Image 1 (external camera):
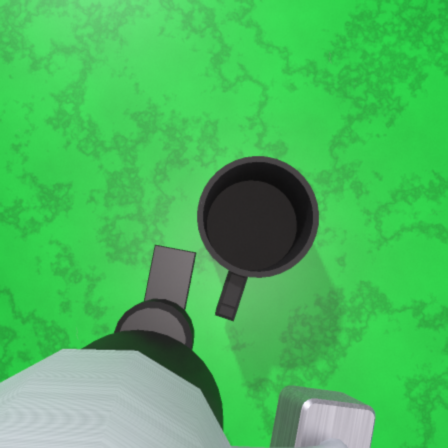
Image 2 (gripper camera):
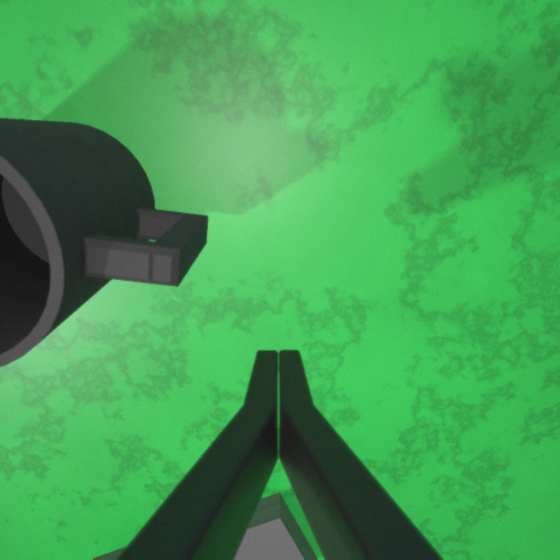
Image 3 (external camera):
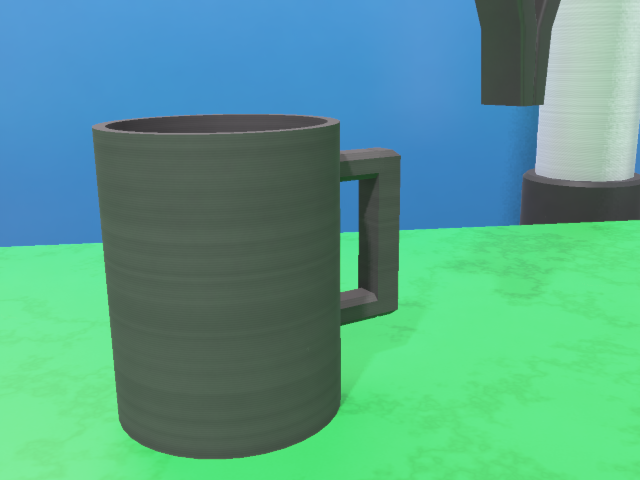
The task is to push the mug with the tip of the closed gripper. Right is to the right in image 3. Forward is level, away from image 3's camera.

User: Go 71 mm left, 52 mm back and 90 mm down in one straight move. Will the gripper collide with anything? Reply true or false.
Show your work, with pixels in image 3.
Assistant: Path of the gripper's tip: (512, 104) to (300, 428)
Height above the table: 91 mm to 1 mm
After 71 mm, a finger hits the mug at (338, 122).
Answer: true
